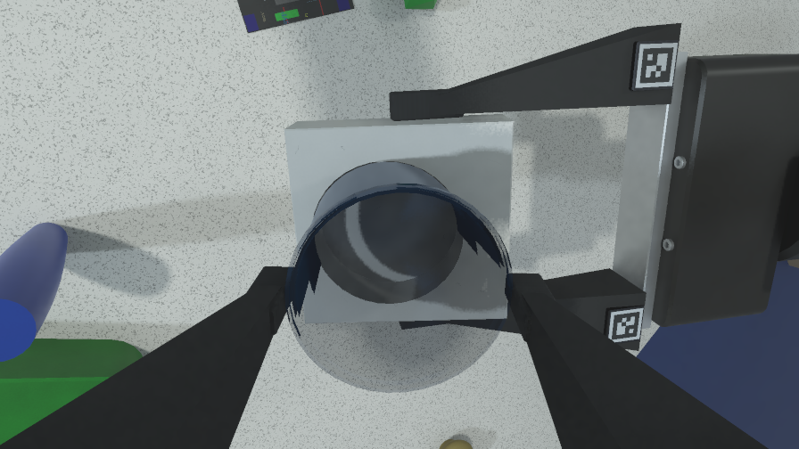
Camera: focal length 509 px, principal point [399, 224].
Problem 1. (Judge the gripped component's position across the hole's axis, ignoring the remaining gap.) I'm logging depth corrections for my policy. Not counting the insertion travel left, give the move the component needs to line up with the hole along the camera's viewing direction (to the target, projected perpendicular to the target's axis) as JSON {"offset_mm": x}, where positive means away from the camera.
{"offset_mm": 1.9}

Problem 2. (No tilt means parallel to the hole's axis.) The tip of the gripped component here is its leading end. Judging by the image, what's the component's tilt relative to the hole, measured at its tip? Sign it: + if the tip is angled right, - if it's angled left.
-7°
